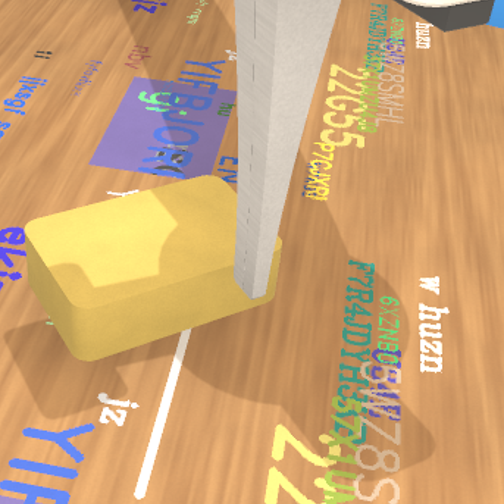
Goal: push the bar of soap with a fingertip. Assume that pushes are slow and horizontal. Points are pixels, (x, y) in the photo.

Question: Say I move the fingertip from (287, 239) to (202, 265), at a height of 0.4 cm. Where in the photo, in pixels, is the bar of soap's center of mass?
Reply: (152, 261)

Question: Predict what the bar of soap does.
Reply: It slides along with almost no turn.
